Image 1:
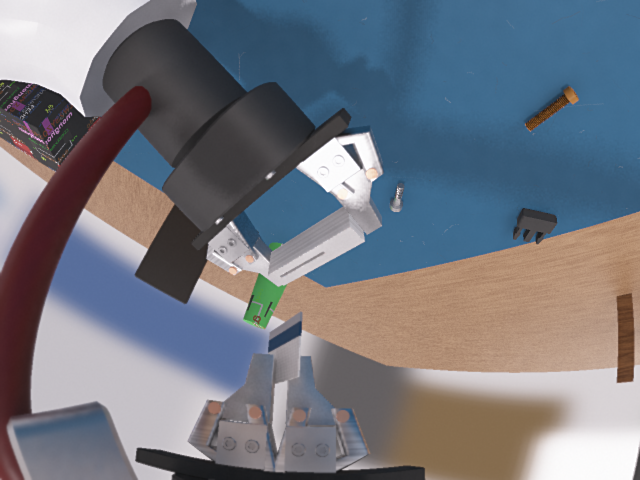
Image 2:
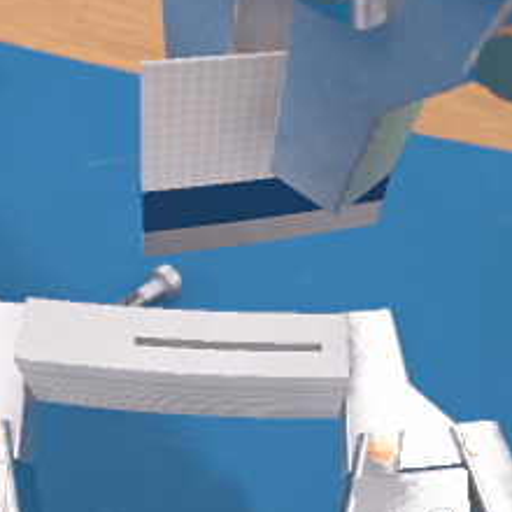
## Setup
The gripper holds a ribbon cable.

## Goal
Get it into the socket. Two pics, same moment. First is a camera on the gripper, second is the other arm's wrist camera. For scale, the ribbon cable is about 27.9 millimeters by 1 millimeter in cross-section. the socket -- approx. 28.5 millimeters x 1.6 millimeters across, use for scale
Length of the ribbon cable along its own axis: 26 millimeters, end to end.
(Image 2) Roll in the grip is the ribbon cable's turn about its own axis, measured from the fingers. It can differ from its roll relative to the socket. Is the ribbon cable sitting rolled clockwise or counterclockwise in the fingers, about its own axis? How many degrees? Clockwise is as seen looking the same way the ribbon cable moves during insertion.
clockwise, 32 degrees
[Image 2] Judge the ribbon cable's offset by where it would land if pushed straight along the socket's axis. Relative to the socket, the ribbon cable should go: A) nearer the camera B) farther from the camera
B
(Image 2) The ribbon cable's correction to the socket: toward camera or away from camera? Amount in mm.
Away from camera, 3 mm.
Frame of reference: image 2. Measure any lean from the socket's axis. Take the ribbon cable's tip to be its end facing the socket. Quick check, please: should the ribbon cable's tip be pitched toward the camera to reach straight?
No
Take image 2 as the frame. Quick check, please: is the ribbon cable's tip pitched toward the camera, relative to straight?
Yes
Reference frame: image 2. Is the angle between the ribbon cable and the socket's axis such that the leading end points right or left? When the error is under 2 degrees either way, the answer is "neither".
left
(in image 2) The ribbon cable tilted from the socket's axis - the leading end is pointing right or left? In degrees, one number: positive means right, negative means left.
-5
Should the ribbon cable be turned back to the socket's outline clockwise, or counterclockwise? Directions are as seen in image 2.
clockwise
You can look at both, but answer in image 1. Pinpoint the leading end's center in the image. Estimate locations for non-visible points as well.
(284, 323)
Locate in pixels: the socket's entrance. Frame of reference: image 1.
(301, 265)
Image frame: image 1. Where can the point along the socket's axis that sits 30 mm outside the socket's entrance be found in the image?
(298, 319)
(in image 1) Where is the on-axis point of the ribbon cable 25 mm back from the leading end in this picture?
(280, 381)
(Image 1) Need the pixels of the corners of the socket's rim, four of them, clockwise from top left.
(279, 276), (323, 251), (325, 253), (281, 278)
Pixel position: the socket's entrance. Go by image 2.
(227, 344)
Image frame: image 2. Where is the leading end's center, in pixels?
(264, 238)
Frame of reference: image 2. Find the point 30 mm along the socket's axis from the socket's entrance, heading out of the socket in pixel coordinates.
(221, 223)
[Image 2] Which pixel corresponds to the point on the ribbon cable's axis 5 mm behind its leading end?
(268, 208)
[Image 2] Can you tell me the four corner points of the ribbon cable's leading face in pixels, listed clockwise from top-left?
(144, 250), (371, 218), (374, 223), (145, 256)
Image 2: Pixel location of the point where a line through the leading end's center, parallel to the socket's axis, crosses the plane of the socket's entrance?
(260, 361)
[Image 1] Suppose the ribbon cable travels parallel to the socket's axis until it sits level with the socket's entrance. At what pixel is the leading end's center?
(289, 267)
